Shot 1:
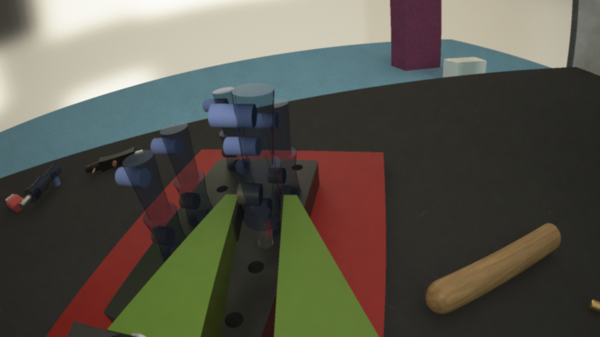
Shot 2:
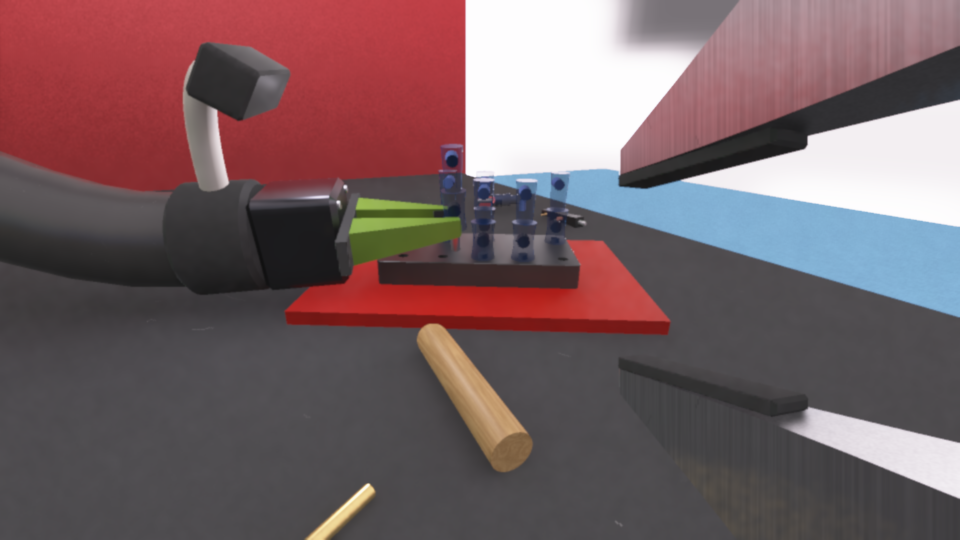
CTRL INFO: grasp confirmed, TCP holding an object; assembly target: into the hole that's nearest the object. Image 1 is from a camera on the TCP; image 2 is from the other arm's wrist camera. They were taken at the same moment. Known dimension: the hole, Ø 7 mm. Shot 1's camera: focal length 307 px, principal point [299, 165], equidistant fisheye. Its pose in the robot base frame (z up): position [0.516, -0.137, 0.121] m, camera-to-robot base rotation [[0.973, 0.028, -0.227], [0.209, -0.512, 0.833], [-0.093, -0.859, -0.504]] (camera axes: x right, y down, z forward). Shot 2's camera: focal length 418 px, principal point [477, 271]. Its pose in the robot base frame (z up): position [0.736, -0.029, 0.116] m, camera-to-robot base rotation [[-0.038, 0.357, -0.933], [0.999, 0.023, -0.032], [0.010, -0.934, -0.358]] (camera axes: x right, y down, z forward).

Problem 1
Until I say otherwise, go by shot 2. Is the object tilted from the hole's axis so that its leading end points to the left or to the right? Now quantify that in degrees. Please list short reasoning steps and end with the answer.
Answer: Leading end at [455, 249]
50 mm back along its center line: [452, 174]
If it were straight, that would be at [454, 172]
The difference has a component of 2.3 px to the left
At about 1.64 px/mm, that's 2.3 / 1.64 = 1.4 mm
Its rear end leans asin(1.4 / 50) = 2° that way, so its leading end points to the right
=> 2 deg right
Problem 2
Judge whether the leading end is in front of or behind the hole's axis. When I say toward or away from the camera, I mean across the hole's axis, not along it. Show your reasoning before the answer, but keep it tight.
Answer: Shot 2: leading end at [455, 249], hole at [443, 256]
Shot 1: leading end at [265, 243], hole at [255, 267]
Let g be the gap along the axis, d the offset away from shot 2's camera, and s the offset to the right in shot 2
s ≈ 8.4 mm
In shot 2 it looks 4.2 mm out along the axis: 0.95 g + 0.32 d - 0.01 s = 4.2
In shot 1 it looks 6.8 mm across the axis (right is positive): -0.91 d + 0.41 s = 6.8
Solving: g = 5.8 mm, d = -3.7 mm
=> in front
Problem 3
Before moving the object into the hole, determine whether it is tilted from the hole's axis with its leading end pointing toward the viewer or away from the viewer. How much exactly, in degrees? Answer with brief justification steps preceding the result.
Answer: If it were straight, the object would be seen about 72° from end-on
It's seen about 66° from end-on
Its rear end leans 72 - 66 = 6° toward the viewer, so its leading end points away from the viewer
=> 6 deg away
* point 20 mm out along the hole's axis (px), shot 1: [246, 232]
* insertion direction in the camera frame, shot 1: [0.09, 0.86, 0.50]
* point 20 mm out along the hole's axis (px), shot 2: [442, 227]
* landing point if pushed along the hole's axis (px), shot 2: [455, 258]
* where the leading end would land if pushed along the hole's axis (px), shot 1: [268, 252]
